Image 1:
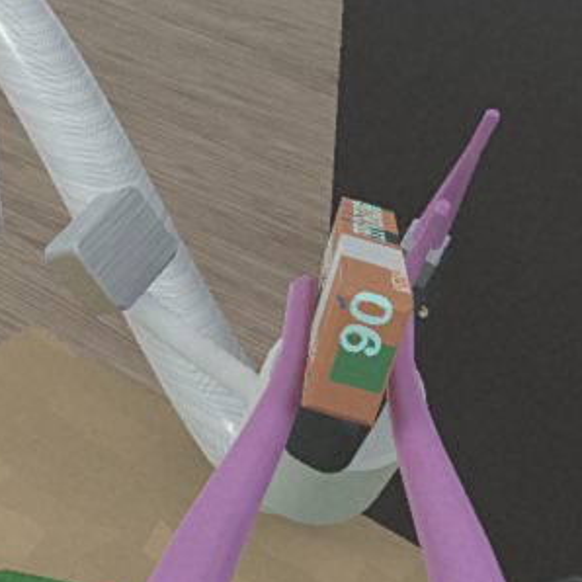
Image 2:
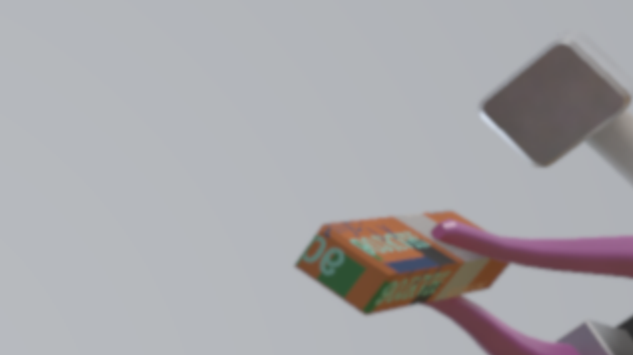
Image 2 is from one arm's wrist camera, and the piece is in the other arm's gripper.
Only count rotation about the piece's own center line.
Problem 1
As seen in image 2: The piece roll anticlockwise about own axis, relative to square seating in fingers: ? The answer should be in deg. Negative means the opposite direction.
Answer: 14

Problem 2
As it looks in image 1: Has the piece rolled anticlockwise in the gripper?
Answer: no

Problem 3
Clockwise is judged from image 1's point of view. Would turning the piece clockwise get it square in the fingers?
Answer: no
